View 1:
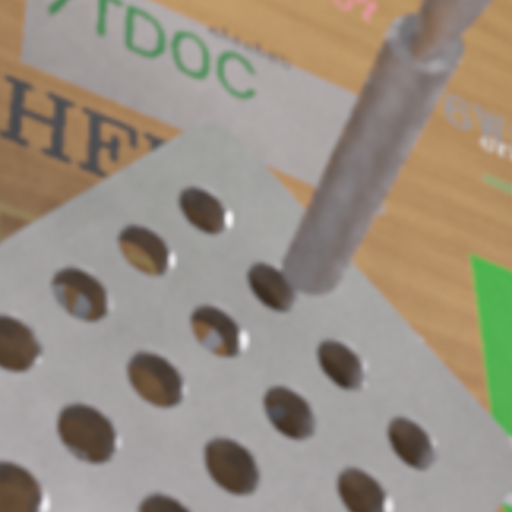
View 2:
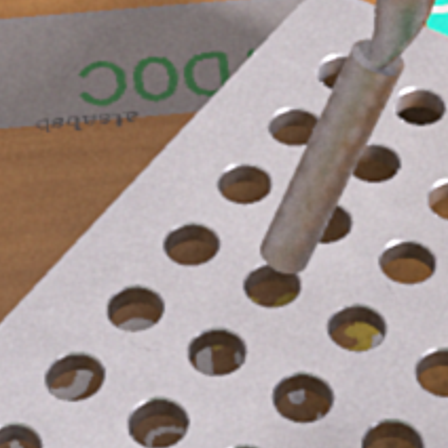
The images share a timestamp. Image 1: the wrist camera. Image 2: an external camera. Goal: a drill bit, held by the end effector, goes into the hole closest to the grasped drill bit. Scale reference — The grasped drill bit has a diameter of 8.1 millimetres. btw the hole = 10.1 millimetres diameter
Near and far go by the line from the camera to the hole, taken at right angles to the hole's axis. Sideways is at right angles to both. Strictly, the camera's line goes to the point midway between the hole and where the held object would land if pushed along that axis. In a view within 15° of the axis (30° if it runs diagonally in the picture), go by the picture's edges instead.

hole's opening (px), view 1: [156, 378]
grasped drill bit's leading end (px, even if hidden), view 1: [309, 273]
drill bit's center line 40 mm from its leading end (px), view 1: [418, 57]
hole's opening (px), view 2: [303, 397]
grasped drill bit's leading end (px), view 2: [282, 258]
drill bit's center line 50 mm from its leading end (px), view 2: [397, 16]
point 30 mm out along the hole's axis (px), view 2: [303, 288]
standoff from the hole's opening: 35 mm
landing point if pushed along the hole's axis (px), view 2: [283, 385]
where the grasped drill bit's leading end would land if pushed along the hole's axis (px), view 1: [173, 399]
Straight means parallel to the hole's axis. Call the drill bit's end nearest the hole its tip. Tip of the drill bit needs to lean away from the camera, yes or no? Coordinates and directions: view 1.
No
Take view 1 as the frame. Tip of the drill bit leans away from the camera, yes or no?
Yes
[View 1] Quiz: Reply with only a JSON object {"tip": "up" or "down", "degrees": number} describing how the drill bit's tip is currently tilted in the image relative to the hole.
{"tip": "down", "degrees": 13}
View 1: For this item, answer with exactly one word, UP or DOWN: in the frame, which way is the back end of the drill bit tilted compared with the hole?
UP
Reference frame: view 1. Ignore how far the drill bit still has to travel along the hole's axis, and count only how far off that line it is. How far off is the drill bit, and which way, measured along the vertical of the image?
4 mm toward the bottom
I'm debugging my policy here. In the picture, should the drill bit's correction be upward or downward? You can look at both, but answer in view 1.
Upward
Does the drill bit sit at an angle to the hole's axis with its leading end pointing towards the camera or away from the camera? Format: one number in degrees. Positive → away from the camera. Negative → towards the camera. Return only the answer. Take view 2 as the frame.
-8
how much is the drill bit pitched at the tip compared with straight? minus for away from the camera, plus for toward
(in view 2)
+8°
